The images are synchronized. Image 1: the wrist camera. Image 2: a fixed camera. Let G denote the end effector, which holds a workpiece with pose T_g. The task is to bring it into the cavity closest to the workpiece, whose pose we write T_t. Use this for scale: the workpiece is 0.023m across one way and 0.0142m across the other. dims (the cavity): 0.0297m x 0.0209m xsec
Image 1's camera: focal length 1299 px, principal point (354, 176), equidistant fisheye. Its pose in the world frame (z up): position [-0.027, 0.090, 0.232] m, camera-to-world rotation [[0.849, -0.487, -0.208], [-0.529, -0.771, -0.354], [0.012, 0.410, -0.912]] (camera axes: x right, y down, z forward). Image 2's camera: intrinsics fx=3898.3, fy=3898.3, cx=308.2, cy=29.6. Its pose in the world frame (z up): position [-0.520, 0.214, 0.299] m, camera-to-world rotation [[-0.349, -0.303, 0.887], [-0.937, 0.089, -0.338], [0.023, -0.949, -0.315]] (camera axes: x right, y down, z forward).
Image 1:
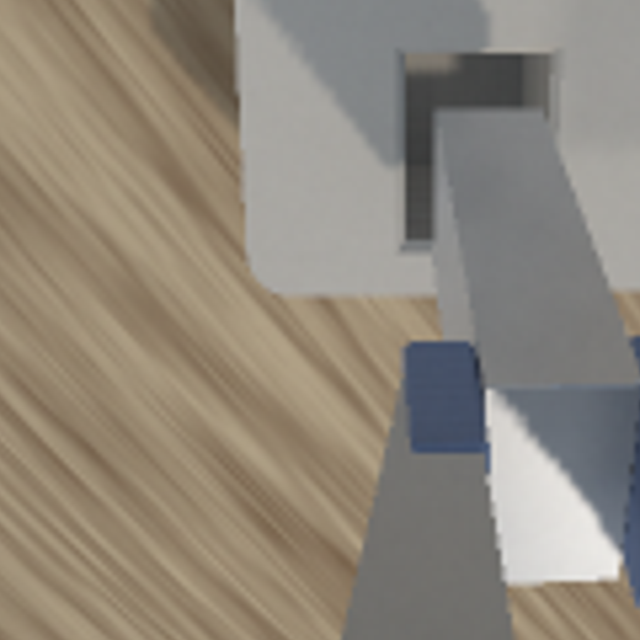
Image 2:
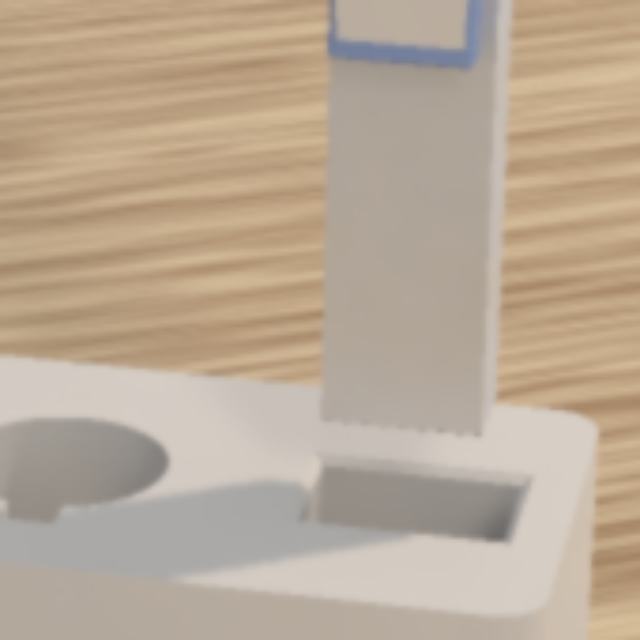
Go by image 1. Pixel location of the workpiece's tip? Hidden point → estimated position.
(486, 188)

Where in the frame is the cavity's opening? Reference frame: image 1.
(477, 152)

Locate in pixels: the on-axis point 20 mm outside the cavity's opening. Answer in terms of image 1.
(492, 212)

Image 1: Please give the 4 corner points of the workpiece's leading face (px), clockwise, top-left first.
(435, 109), (542, 108), (534, 262), (432, 263)

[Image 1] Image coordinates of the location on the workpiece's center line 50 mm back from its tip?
(534, 393)

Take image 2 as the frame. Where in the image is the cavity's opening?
(410, 496)

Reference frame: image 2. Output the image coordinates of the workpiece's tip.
(409, 408)

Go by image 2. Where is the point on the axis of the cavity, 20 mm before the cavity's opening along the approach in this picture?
(415, 368)

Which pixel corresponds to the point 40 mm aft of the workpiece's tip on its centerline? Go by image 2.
(417, 145)

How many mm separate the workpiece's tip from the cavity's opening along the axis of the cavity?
13.8 mm

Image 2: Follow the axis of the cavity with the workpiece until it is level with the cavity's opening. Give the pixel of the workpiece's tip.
(406, 497)

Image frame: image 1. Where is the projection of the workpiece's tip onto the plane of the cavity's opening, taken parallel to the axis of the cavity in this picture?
(476, 148)

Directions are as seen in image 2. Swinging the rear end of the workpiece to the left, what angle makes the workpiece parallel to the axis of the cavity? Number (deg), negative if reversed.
0

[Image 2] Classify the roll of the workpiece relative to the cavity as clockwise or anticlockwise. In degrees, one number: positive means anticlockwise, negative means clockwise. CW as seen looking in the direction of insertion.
0
